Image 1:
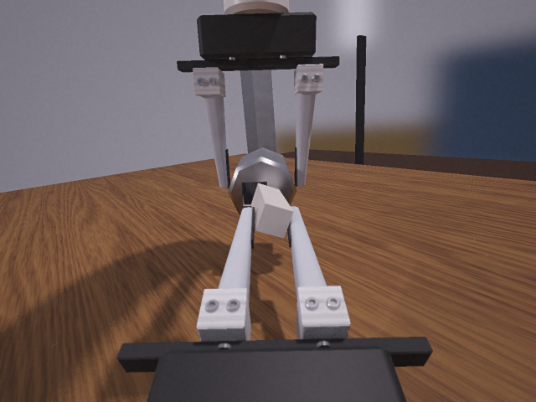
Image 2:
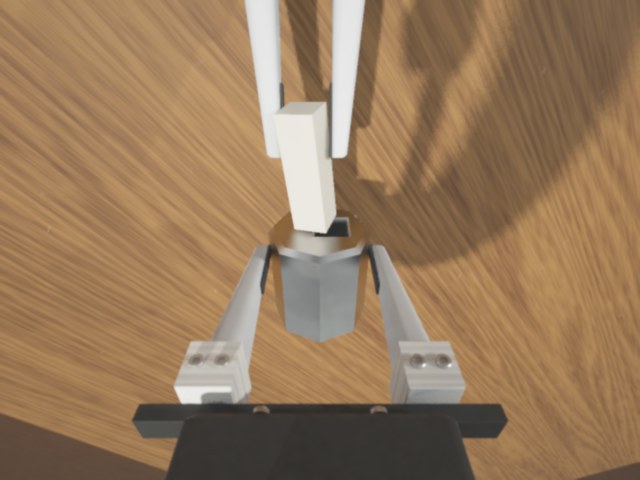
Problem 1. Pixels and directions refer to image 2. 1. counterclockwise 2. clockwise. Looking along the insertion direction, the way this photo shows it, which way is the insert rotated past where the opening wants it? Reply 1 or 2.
2
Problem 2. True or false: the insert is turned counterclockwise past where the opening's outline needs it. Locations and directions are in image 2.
False
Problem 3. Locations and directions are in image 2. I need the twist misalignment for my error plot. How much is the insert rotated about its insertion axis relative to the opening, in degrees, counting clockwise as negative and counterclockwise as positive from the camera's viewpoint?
-20°
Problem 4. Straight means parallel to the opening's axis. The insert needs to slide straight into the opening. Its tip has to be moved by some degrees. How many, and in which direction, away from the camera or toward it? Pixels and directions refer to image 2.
3 degrees, toward the camera.
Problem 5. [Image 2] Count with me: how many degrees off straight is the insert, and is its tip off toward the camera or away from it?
3 degrees, away from the camera.
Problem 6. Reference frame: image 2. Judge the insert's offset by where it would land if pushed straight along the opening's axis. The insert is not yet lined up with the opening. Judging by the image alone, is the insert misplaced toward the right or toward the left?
Toward the left
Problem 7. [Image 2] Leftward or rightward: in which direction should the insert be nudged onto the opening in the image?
Rightward
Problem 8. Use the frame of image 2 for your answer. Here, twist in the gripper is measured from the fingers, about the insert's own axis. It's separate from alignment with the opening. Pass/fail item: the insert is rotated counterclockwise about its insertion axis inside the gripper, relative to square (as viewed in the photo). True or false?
False
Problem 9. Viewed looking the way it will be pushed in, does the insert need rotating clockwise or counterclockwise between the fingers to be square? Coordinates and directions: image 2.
counterclockwise
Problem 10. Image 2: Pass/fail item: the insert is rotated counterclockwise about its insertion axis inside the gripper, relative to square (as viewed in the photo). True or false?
False
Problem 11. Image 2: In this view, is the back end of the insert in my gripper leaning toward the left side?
Yes
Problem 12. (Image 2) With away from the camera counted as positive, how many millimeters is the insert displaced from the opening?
1.6 mm
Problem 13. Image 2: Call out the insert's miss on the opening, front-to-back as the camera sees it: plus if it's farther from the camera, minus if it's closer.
+1.6 mm
